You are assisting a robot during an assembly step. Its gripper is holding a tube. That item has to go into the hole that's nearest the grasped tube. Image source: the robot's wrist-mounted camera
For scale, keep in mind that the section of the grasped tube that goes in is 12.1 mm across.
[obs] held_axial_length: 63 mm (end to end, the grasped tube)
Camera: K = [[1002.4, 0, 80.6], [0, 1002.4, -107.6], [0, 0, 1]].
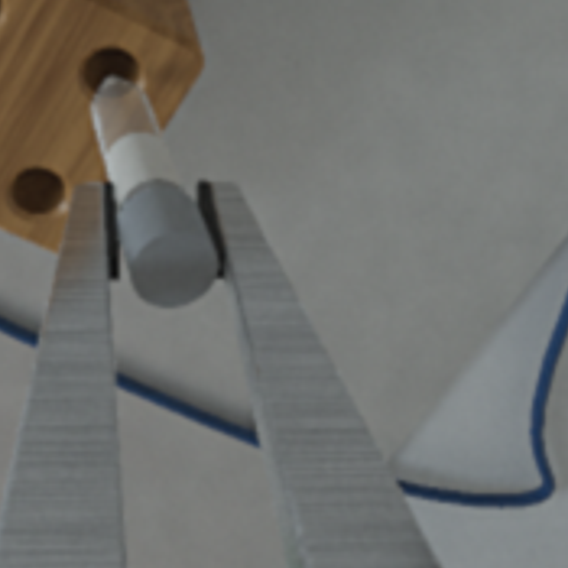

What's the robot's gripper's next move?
Swing the tube's tail end 7 degrees to the left, pivoting on its tip. Then guide it straight in.

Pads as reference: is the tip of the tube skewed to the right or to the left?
Left

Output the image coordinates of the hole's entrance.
x=112, y=75

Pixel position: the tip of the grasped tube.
x=111, y=82

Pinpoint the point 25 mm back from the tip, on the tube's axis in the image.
x=132, y=143

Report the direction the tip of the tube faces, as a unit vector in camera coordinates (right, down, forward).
[-0.13, -0.30, 0.95]

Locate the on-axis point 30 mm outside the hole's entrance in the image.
x=118, y=148

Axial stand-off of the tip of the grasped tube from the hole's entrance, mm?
3.5 mm

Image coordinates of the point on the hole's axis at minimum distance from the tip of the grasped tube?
x=112, y=83

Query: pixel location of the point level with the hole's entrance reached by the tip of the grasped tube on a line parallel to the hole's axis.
x=111, y=75

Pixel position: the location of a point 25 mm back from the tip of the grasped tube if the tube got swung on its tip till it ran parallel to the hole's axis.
x=117, y=144
